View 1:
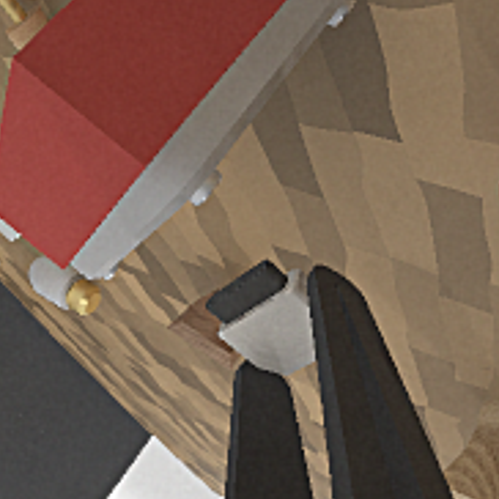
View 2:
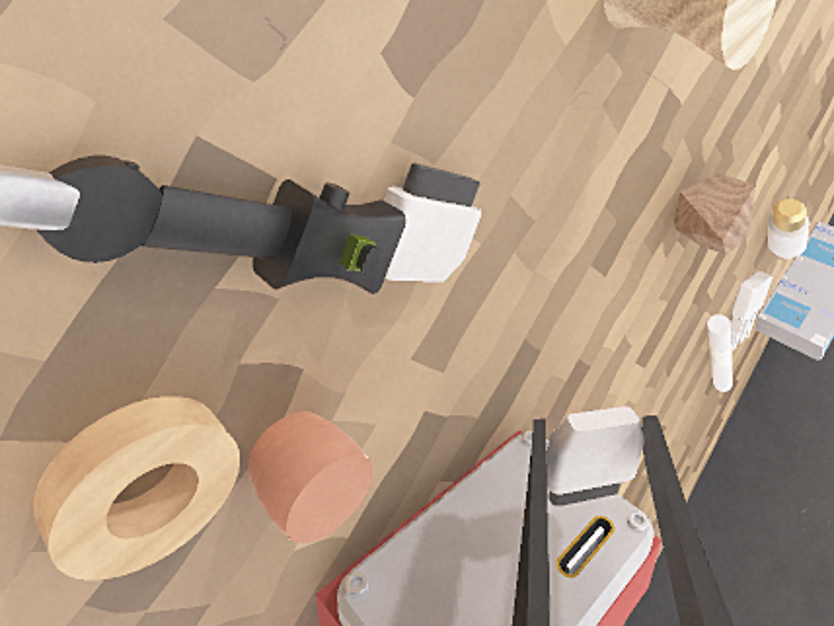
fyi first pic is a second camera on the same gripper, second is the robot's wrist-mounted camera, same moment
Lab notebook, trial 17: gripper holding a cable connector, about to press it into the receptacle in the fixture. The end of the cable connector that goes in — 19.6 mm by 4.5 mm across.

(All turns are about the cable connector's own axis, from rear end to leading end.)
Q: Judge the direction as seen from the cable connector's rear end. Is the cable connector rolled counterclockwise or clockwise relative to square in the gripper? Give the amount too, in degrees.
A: Counterclockwise, 21.9°
